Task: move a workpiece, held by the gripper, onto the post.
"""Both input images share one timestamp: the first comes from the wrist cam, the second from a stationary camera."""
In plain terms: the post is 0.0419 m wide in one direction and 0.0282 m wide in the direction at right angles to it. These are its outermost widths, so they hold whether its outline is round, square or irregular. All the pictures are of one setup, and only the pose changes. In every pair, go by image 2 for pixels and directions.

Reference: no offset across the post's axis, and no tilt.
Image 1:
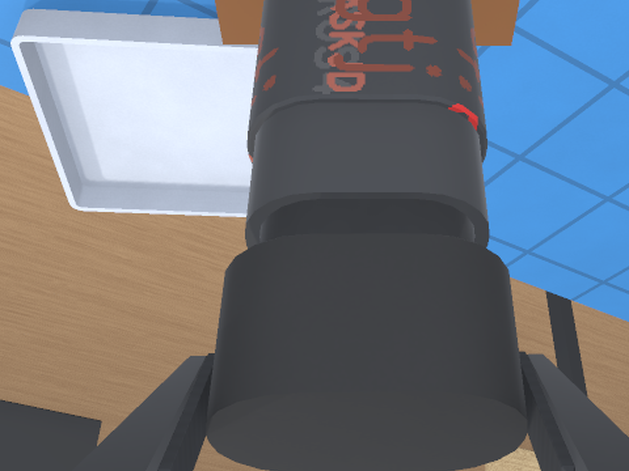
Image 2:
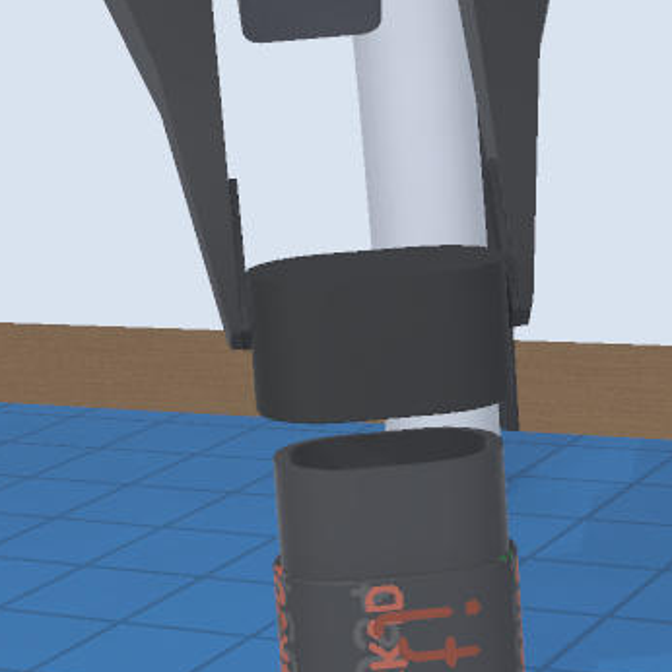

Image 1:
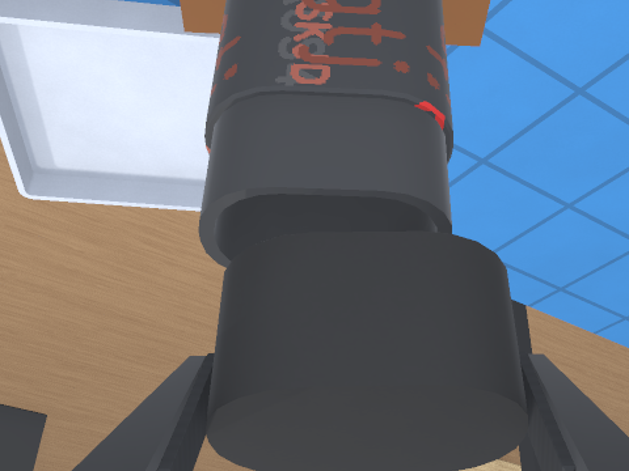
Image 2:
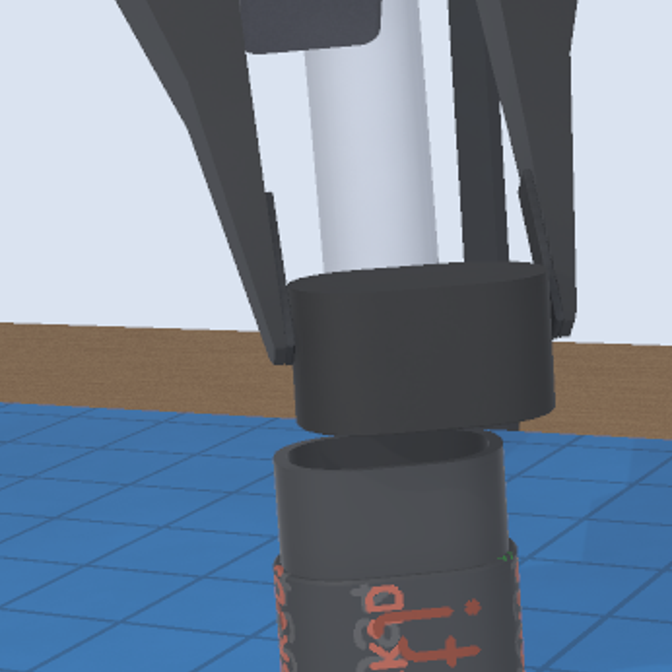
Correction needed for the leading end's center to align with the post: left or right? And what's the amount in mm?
7.2 mm left
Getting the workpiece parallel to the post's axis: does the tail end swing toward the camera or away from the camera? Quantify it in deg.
2° toward
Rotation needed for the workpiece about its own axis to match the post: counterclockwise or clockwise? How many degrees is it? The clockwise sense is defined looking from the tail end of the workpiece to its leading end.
3° clockwise
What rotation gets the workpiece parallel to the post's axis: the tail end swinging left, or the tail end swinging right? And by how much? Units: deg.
0°
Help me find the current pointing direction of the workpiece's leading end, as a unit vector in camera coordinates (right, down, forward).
[0.06, 0.99, 0.10]

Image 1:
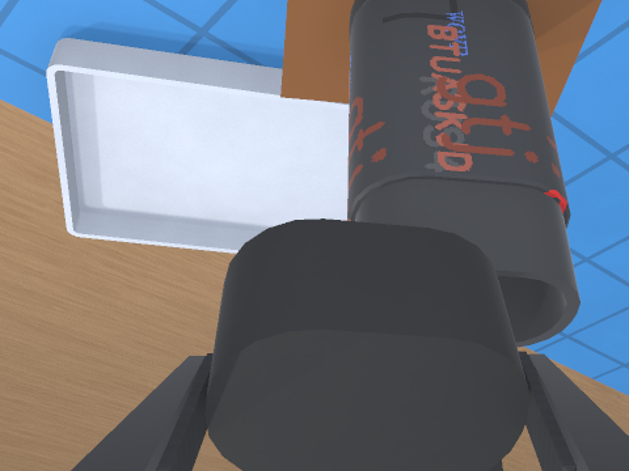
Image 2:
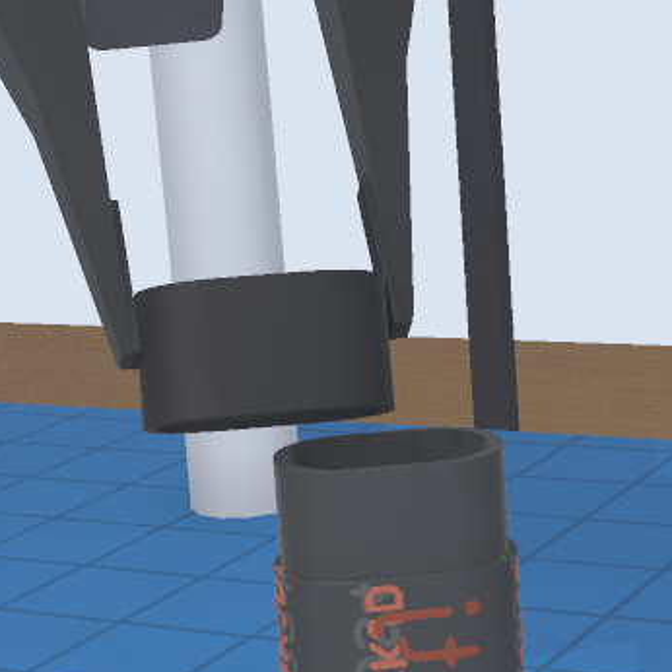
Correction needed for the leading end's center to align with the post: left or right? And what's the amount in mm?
21.3 mm right
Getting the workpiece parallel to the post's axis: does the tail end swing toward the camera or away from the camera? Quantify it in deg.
17° toward
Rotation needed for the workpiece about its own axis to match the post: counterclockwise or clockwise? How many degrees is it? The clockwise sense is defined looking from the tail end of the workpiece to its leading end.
1° counterclockwise
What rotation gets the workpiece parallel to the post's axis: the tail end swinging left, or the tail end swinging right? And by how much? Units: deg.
1° right
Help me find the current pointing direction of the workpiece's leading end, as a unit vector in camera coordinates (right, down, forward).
[0.09, 0.98, -0.17]

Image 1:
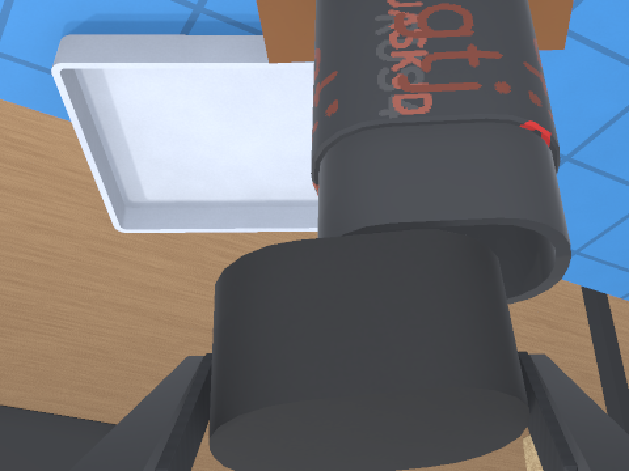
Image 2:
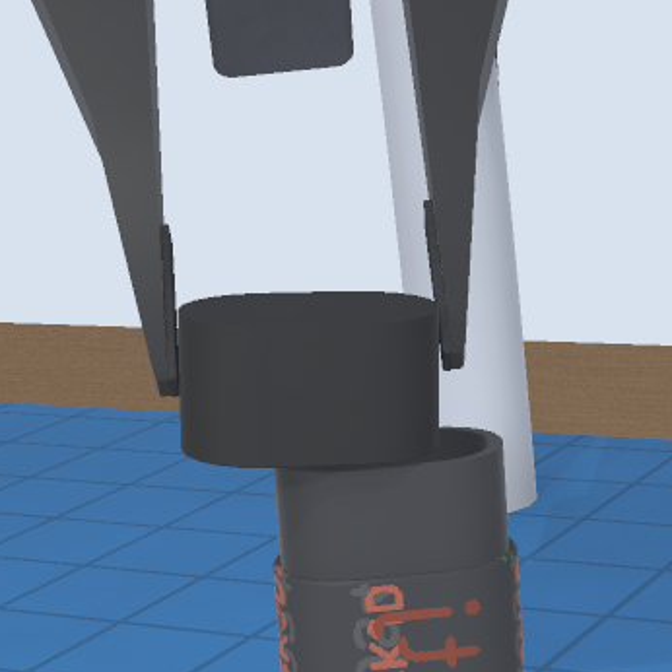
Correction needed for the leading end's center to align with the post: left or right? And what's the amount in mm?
14.0 mm right
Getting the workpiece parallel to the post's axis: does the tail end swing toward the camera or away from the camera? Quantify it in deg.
0°
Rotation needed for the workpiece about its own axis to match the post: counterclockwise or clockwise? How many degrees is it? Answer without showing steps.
1° counterclockwise
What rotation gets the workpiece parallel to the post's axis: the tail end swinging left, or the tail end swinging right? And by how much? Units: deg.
3° left
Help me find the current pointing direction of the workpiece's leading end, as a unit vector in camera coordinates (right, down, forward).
[0.01, 0.99, 0.14]

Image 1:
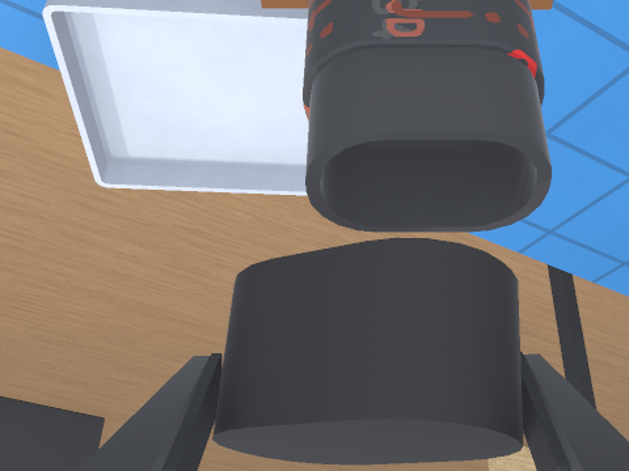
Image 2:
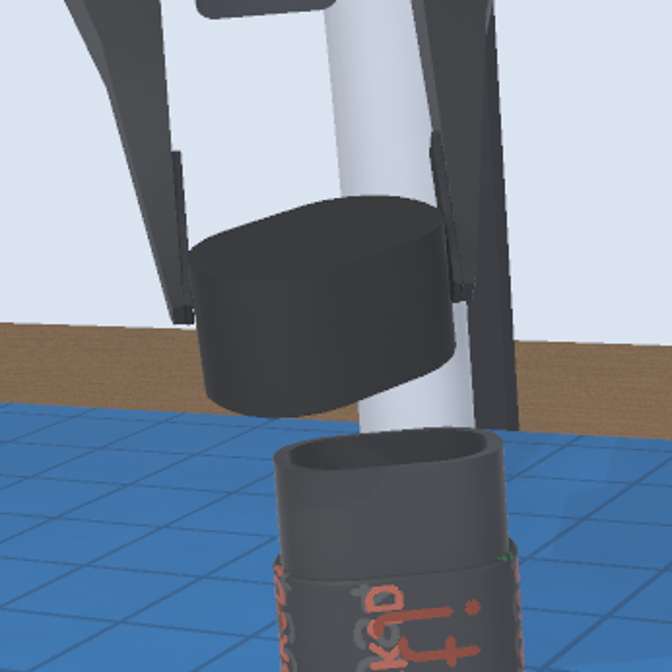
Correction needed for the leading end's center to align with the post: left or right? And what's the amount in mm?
9.1 mm right
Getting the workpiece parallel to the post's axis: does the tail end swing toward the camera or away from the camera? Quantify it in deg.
10° away
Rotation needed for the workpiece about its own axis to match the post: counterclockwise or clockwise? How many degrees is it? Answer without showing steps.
31° clockwise
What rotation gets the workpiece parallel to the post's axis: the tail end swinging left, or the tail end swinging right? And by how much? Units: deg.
2° right
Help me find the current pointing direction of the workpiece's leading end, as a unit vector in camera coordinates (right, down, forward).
[0.10, 0.95, 0.31]
